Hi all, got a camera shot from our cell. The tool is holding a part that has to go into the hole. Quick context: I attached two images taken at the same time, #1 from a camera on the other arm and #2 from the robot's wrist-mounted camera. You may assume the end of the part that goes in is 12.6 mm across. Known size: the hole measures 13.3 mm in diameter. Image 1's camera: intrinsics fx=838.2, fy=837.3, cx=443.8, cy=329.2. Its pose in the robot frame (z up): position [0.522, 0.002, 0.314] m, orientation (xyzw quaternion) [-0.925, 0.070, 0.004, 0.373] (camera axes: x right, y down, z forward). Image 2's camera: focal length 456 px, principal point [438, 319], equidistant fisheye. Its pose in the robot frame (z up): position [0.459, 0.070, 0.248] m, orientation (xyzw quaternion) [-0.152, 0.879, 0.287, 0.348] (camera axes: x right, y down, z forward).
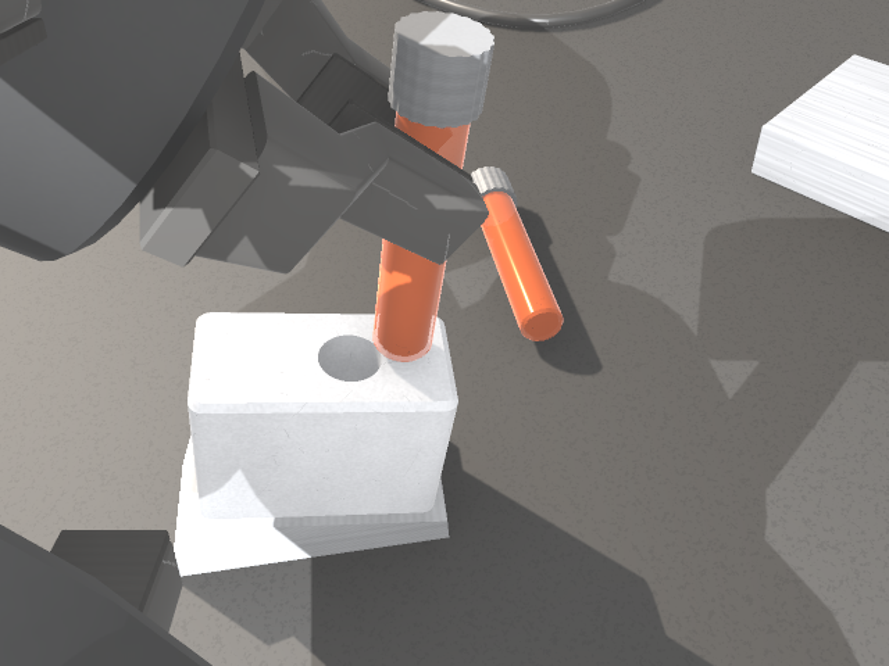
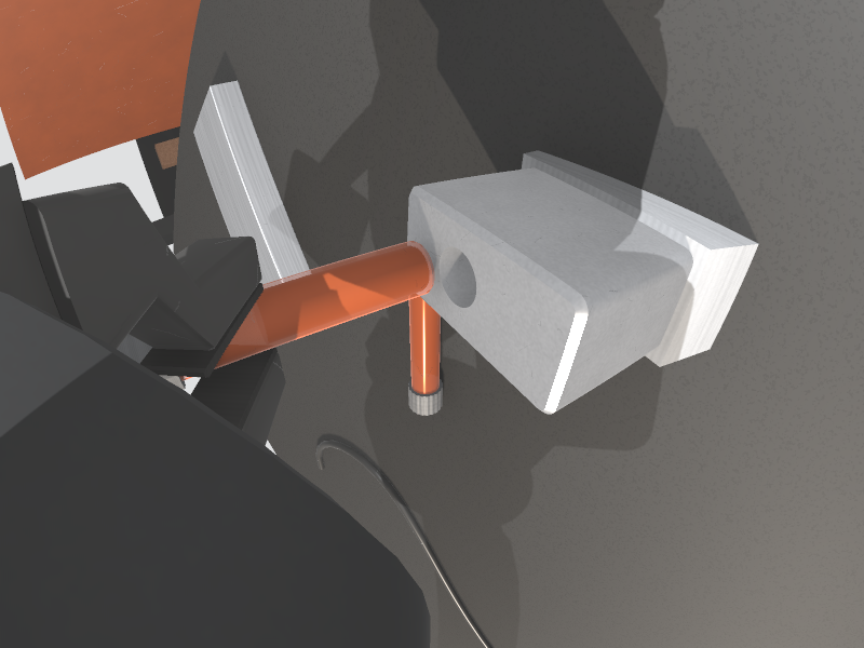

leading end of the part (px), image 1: [402, 342]
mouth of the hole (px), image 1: [349, 357]
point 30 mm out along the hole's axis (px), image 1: [360, 246]
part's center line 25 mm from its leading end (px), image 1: [414, 250]
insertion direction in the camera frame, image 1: [-0.14, 0.70, 0.70]
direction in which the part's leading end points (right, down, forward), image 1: [-0.13, 0.71, 0.69]
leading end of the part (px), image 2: [420, 266]
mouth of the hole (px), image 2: [456, 277]
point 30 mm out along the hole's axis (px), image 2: [322, 320]
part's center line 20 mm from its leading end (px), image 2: [339, 292]
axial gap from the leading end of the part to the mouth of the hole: 1.9 mm
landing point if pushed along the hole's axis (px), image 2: [427, 264]
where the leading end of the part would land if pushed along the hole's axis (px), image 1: [401, 348]
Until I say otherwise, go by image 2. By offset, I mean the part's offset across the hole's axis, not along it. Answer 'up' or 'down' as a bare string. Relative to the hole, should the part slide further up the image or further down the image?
down
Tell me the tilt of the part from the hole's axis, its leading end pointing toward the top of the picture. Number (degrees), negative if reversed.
+1
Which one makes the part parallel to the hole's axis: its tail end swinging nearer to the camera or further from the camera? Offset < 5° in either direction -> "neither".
neither
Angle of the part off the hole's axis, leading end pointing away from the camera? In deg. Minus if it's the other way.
0
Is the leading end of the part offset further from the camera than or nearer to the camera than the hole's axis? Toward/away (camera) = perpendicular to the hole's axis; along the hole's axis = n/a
further
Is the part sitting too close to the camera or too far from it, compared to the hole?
Too far
